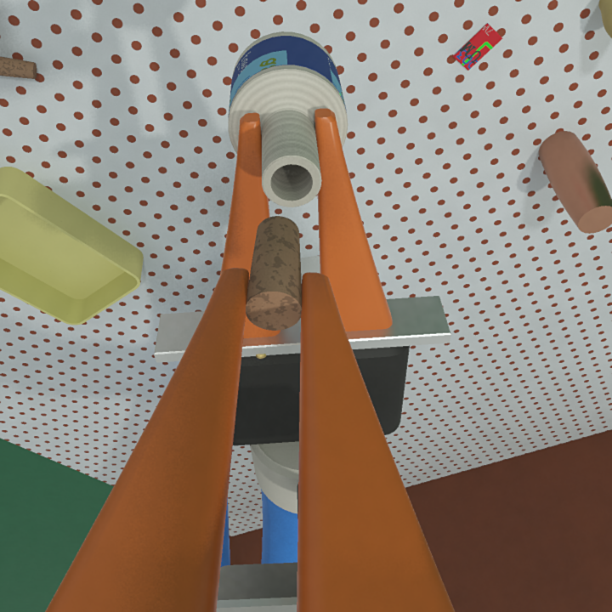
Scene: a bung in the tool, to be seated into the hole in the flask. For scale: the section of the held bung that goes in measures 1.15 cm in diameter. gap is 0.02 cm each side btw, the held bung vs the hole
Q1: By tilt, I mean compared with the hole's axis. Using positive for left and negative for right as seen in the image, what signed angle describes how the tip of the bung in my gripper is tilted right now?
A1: -3°

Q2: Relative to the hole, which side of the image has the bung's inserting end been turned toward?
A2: Right

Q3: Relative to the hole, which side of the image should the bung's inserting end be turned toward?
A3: Left

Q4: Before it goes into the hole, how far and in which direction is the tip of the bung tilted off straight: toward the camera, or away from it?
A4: 2° toward the camera

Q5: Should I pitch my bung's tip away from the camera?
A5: Yes.

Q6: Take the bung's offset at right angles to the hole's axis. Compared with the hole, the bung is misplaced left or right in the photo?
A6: Left

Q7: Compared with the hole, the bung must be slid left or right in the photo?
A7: Right

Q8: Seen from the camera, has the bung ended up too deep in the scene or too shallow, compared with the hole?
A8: Too shallow

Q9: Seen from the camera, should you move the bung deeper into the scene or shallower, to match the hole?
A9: Deeper
